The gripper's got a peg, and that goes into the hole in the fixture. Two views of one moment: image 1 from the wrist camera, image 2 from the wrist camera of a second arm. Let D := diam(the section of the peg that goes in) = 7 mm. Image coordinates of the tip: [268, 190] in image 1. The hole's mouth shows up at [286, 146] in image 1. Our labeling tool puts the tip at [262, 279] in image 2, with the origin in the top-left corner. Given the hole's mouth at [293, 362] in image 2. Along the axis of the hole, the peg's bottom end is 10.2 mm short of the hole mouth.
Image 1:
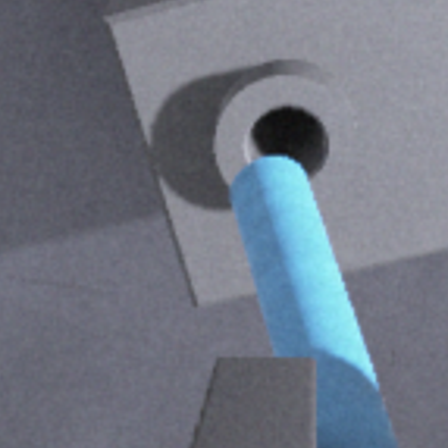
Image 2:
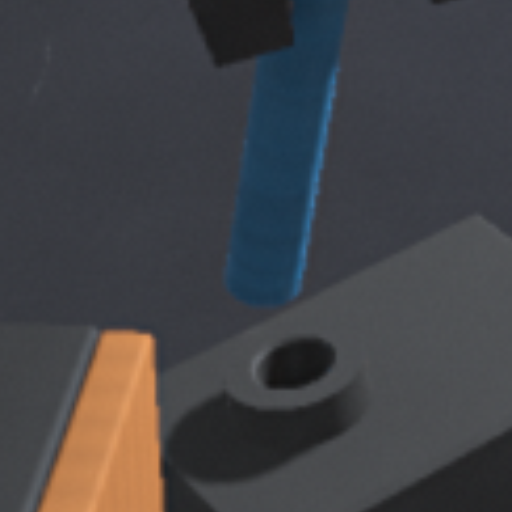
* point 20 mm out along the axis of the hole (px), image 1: [283, 230]
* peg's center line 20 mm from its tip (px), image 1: [315, 338]
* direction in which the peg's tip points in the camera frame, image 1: [-0.18, -0.74, 0.65]
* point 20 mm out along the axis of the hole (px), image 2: [259, 182]
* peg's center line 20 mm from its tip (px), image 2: [288, 116]
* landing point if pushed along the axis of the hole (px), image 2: [279, 369]
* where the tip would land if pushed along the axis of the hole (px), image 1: [270, 149]
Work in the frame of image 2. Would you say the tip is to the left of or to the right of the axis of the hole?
left
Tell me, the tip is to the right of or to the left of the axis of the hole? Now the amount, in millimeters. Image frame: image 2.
1.4 mm left
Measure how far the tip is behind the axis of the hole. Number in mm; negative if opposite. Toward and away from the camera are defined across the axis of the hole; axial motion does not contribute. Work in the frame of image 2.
-0.6
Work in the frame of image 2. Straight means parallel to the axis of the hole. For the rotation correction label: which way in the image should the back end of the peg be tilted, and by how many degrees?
Left, 14°
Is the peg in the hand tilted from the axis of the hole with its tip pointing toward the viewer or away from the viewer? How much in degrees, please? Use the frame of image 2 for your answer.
13° away
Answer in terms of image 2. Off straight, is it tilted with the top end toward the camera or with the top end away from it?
Top toward
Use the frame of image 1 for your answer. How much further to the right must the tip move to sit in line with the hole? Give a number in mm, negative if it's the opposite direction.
1.4
